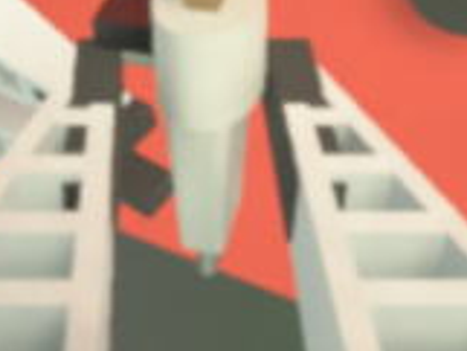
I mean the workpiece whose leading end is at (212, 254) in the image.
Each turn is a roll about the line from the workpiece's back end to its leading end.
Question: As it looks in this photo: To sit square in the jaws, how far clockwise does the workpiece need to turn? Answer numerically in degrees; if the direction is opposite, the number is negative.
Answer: -18

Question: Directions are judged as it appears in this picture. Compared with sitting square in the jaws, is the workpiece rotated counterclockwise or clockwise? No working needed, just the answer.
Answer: Clockwise
